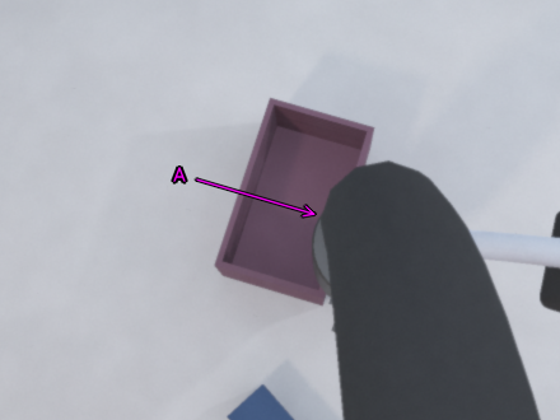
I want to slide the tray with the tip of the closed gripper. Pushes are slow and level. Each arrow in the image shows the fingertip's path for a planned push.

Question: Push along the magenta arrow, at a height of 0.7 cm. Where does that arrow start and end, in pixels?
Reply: From [196, 179] to [313, 214]

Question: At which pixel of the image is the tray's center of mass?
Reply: [297, 205]

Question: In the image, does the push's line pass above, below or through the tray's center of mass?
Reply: Through it

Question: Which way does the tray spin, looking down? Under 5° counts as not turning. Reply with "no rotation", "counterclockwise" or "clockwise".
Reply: no rotation
